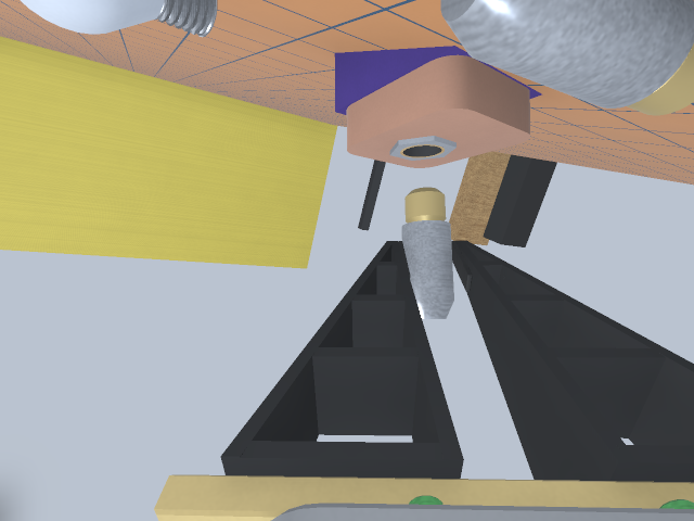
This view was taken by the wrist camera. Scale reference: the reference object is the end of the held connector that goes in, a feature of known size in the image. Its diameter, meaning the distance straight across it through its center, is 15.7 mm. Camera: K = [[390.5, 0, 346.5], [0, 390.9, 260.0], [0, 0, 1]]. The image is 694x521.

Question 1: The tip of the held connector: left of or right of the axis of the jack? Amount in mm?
0.7 mm right

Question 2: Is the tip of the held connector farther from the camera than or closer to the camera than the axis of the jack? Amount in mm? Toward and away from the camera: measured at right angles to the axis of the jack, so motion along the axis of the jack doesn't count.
8.9 mm closer

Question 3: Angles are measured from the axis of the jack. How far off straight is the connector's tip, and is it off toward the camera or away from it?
7°, away from the camera

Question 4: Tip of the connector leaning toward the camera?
No

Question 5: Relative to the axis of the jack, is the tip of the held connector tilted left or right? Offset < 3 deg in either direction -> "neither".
neither

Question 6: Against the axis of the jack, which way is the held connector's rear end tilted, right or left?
Right
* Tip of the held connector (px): [424, 191]
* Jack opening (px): [422, 151]
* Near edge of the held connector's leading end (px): [424, 187]
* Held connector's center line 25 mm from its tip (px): [426, 253]
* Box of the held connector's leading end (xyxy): [410, 187, 438, 195]
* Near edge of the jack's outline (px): [422, 145]
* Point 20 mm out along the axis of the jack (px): [422, 198]
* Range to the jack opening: 17.5 cm
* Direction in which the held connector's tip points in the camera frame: [-0.01, -0.99, 0.14]
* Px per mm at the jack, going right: 2.4
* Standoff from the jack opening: 18.8 mm
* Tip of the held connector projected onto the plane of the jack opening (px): [423, 144]
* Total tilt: 7 deg
